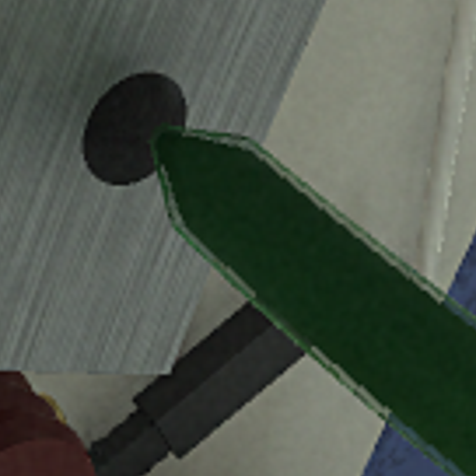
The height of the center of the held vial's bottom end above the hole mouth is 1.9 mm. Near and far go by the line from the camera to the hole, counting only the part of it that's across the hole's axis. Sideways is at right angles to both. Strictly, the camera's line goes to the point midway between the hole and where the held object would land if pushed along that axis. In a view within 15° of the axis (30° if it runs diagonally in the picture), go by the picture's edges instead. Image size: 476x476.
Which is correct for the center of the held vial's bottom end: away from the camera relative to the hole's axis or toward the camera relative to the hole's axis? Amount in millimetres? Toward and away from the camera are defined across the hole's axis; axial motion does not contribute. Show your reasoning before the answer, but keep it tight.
Tip at (161, 137), hole at (135, 129)
Gap along the axis ≈ 1.9 mm
Pushed straight in, it lands at (150, 127)
Its miss has a component of 10.6 px away from the camera
Scale that way ≈ 7.7 px/mm
Offset = 10.6 / 7.7 = 1.4 mm
Answer: 1.4 mm away
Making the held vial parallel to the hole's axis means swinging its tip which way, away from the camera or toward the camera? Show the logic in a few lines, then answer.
Tip at (161, 137)
30 mm back along its center line: (359, 311)
If it were straight, that would be at (371, 306)
The difference has a component of 6.1 px toward the camera
At about 7.18 px/mm, that's 6.1 / 7.18 = 0.8 mm
Its tail end leans asin(0.8 / 30) = 2° that way, so its tip points away from the camera
Answer: Toward
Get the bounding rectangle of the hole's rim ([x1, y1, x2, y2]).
[82, 72, 186, 185]
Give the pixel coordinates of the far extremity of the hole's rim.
(169, 158)
